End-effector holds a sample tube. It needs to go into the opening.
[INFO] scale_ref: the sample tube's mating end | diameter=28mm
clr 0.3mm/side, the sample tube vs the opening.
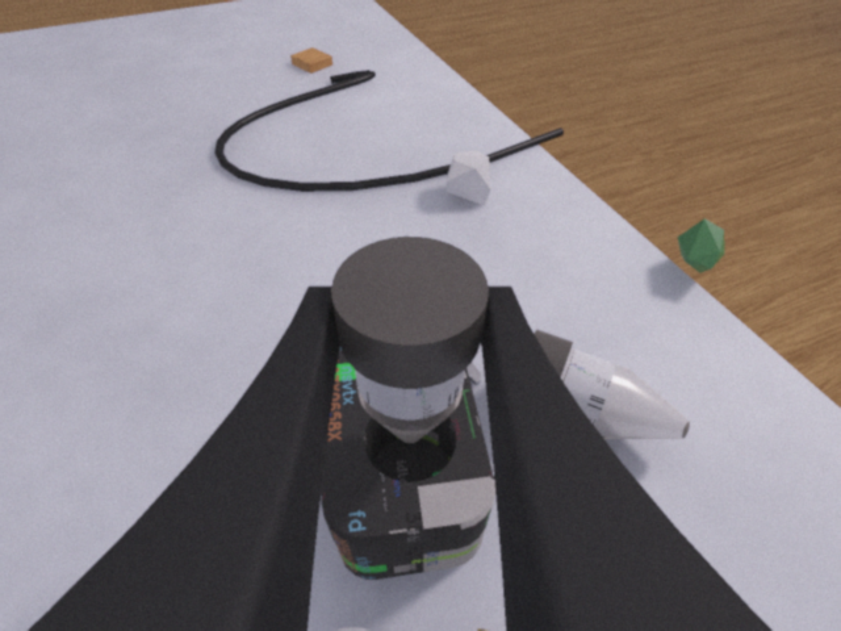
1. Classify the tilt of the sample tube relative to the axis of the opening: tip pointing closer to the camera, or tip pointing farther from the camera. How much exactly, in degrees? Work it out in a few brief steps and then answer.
If it were straight, the sample tube would be seen about 28° from end-on
It's seen about 30° from end-on
Its back end leans 30 - 28 = 2° farther from the camera, so its tip points closer to the camera
So: 2 deg closer
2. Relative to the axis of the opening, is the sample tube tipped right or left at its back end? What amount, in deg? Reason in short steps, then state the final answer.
Tip at (410, 432)
50 mm back along its center line: (410, 322)
If it were straight, that would be at (407, 328)
The difference has a component of 3.1 px right
At about 4.34 px/mm, that's 3.1 / 4.34 = 0.7 mm
Its back end leans asin(0.7 / 50) = 1° that way, so its tip points left
So: 1 deg right
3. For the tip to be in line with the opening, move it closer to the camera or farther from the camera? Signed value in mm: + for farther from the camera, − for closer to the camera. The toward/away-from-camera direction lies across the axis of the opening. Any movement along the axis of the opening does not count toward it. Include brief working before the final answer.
Tip at (410, 432), opening at (410, 437)
Gap along the axis ≈ 3.0 mm
Pushed straight in, it lands at (410, 437)
Its miss has a component of 0.3 px closer to the camera
Scale that way ≈ 2.96 px/mm
Offset = 0.3 / 2.96 = 0.1 mm
So: 0.1
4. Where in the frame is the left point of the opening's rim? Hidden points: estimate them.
(364, 438)
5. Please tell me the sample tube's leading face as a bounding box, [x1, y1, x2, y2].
[398, 422, 421, 443]
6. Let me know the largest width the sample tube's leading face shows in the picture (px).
23
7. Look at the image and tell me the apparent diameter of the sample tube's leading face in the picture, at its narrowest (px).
20
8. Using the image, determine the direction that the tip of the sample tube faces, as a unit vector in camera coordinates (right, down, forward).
[-0.02, 0.68, 0.73]
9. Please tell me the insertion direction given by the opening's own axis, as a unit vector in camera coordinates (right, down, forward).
[0.00, 0.66, 0.75]
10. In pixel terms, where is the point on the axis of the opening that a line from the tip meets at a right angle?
(410, 432)
